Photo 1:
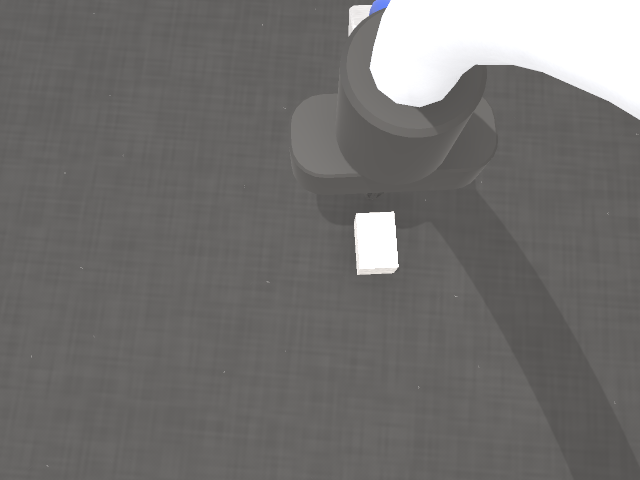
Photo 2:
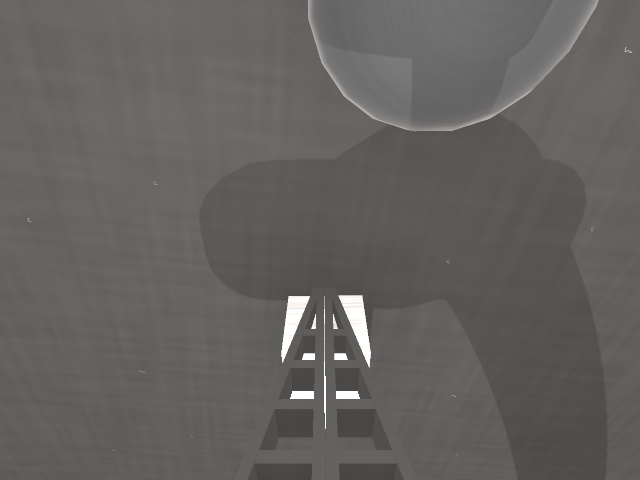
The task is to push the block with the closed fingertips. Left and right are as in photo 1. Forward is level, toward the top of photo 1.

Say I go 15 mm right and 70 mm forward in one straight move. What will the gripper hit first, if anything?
The ball
